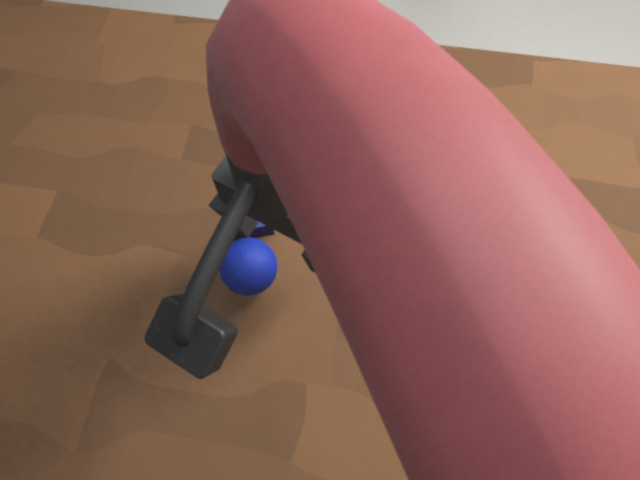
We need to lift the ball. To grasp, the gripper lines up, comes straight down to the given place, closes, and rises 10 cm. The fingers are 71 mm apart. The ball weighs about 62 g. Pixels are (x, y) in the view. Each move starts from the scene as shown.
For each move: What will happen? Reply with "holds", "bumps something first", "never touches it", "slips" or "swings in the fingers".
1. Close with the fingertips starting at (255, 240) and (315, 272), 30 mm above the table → bumps something first
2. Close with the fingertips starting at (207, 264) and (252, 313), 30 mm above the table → slips
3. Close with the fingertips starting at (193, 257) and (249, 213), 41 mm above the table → never touches it
